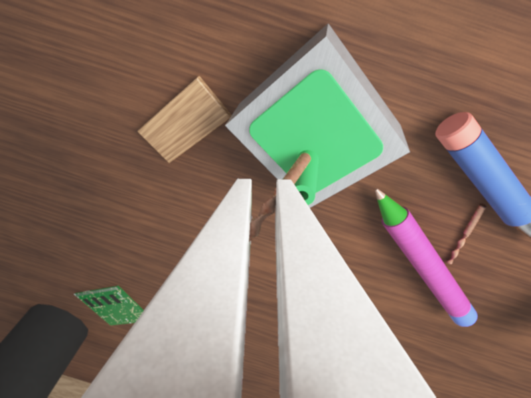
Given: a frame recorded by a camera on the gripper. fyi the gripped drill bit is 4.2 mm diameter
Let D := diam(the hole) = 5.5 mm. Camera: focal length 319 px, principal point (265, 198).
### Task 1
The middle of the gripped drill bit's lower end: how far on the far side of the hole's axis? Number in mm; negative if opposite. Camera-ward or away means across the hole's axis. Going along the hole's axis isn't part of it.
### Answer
-23.9
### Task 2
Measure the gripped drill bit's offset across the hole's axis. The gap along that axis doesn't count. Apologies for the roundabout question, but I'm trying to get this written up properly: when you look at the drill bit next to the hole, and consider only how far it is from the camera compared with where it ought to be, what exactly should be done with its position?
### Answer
Move it farther from the camera
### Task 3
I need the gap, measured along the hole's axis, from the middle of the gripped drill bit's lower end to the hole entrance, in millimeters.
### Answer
7.2 mm
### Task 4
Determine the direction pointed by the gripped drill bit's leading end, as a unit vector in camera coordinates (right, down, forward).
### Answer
[0.43, -0.57, 0.70]
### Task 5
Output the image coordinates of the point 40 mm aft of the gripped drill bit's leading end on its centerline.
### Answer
(258, 222)
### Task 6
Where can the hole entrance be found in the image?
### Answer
(302, 195)
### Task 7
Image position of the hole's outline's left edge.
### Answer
(296, 195)
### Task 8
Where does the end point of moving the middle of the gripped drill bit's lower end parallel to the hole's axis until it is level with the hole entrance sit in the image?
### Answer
(307, 148)
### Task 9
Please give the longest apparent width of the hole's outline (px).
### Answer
12 px
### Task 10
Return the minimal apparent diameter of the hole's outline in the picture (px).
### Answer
10 px
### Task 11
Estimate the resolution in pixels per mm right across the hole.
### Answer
2.3
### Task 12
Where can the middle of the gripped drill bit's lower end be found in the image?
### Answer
(305, 157)
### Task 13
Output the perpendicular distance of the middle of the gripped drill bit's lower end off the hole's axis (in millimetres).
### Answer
23.9 mm
